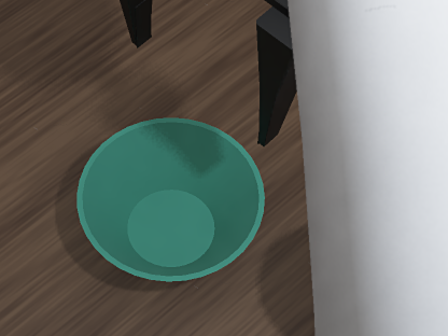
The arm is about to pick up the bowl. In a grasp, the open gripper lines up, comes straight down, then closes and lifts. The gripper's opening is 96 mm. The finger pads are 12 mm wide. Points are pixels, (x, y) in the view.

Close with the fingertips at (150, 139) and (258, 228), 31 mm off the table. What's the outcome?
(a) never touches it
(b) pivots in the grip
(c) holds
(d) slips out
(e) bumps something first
e
